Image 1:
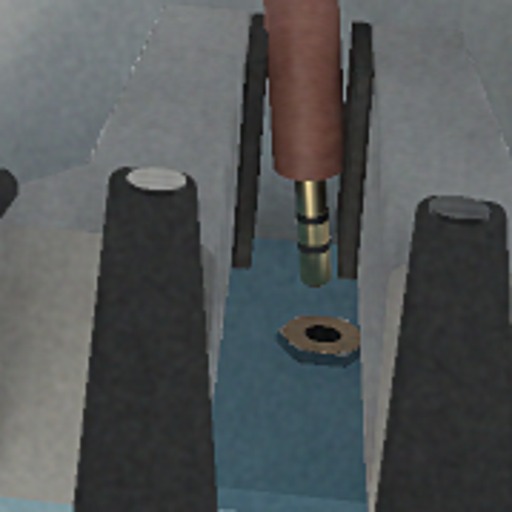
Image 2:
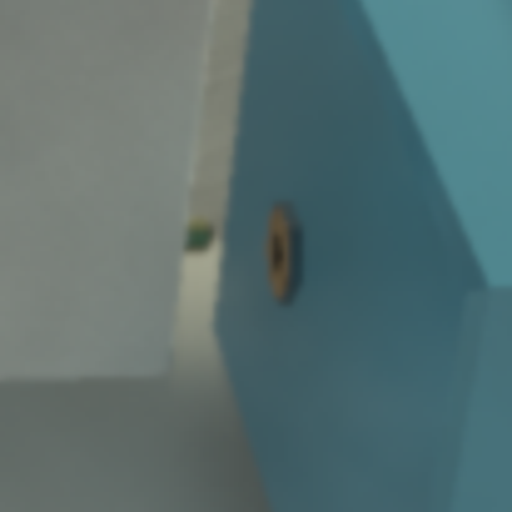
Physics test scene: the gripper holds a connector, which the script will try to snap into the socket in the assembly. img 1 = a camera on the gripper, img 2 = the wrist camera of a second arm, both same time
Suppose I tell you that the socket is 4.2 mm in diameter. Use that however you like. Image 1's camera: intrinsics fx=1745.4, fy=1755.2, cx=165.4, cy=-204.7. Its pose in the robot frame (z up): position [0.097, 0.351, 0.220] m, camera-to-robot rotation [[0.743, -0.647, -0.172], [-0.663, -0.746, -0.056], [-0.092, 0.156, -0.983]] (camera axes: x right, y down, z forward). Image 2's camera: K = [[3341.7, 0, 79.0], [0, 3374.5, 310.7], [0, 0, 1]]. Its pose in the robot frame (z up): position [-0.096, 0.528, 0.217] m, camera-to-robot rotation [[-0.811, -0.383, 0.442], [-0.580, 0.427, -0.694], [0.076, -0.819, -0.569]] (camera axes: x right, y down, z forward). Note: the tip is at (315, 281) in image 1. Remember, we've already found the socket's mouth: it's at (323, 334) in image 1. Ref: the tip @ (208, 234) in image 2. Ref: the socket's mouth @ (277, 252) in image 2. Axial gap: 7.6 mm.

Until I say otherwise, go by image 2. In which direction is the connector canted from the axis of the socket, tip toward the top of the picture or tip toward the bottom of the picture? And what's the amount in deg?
0°
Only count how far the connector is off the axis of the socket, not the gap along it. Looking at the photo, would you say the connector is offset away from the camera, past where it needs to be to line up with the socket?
No
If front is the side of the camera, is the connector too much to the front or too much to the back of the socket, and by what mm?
Too much to the front, 2.9 mm.
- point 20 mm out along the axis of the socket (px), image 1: (336, 164)
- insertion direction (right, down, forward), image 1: [-0.06, 0.98, 0.16]
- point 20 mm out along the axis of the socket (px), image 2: (80, 258)
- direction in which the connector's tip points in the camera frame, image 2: [0.95, -0.02, 0.32]
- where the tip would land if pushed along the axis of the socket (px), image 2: (284, 233)
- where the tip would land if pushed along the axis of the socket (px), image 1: (310, 346)
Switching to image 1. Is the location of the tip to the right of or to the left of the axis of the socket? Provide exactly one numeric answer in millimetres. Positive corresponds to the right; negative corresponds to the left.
-1.3
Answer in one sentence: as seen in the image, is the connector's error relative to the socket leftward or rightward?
Its error is leftward.
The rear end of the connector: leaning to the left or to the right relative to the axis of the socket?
left
